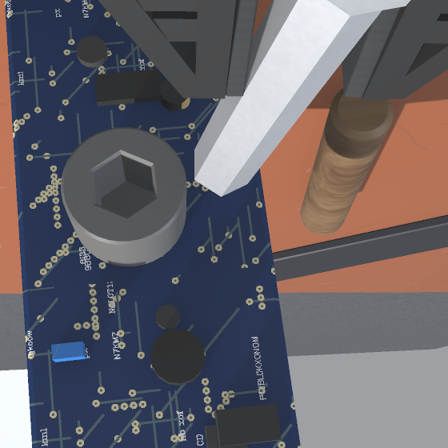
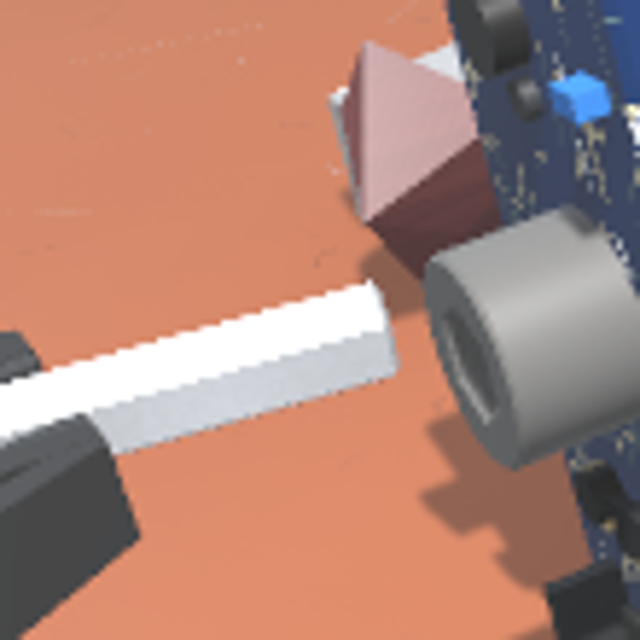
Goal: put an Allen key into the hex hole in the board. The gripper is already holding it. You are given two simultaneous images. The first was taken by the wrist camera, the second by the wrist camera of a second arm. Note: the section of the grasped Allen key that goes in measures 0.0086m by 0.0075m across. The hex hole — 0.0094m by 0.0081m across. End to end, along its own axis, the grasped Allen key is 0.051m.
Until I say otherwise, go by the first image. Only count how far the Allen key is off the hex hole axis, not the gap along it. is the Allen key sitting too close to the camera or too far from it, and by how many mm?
too far from the camera, 1 mm

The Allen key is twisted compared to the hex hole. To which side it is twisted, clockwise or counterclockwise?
Clockwise

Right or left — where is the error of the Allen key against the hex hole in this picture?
Right

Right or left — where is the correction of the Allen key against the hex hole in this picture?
Left

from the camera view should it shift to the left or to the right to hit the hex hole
to the left

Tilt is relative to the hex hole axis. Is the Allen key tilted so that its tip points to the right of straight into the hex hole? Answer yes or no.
no

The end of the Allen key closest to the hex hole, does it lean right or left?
It leans left.
